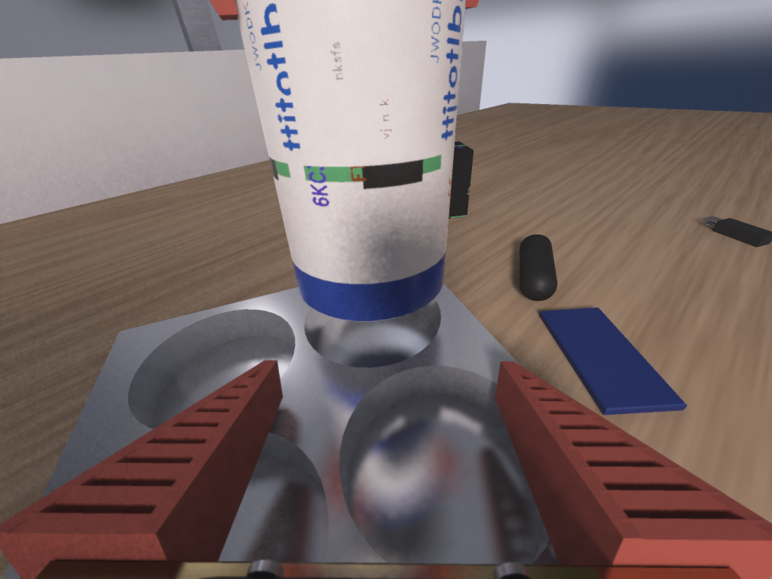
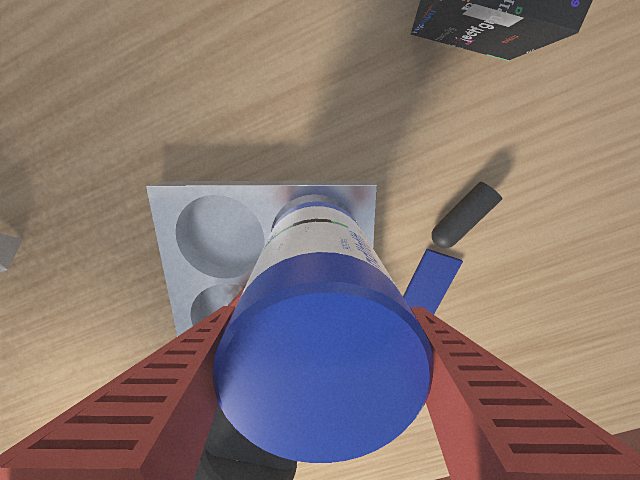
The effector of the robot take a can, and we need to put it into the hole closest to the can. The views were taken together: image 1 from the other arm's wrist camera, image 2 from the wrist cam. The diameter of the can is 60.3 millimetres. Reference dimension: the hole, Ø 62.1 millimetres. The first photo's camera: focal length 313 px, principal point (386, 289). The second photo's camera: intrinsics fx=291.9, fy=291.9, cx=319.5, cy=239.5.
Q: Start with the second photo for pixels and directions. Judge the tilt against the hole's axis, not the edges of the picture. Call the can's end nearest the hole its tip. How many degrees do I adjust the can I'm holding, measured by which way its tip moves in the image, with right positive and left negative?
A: 2°
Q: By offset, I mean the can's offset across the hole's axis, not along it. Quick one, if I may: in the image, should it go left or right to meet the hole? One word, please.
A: left
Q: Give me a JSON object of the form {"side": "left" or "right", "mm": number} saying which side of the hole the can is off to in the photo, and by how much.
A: {"side": "right", "mm": 1}
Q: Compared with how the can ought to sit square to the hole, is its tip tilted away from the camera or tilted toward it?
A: Away from the camera
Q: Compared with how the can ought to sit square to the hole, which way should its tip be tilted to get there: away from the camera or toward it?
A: Toward it
